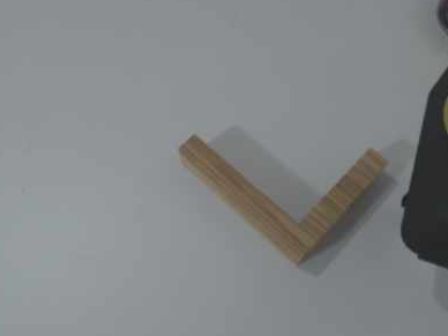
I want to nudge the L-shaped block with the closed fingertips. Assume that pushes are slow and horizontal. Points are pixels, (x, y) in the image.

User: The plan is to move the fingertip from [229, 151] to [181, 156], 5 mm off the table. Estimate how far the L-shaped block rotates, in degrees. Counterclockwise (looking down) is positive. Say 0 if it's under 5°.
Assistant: 9
